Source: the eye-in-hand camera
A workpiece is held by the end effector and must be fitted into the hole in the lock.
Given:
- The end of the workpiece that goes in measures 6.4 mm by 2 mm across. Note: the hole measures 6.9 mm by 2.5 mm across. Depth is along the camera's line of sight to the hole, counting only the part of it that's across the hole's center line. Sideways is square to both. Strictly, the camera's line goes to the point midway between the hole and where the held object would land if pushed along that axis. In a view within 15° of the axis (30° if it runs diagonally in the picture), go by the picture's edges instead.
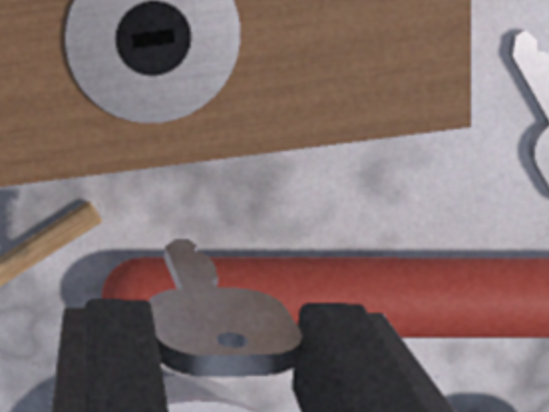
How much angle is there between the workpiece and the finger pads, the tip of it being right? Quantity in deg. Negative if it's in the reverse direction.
-5

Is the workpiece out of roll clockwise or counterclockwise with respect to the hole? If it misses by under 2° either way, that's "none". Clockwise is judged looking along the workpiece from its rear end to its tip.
Clockwise

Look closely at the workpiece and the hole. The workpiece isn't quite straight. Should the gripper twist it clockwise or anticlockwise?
anticlockwise

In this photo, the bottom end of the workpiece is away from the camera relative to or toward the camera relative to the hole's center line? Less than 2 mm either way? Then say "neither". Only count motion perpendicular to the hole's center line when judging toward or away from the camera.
Away

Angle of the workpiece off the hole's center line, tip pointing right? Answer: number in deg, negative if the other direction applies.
-2

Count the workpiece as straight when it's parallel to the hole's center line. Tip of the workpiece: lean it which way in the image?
Right
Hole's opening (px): (153, 38)
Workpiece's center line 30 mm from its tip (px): (223, 333)
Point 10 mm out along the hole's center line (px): (160, 51)
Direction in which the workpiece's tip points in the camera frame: [-0.10, -0.30, 0.95]

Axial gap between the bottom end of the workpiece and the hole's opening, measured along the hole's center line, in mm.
Hard to tell from nearly end-on: roughly 6 to 23 mm. A side view would settle it.
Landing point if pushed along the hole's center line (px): (172, 218)
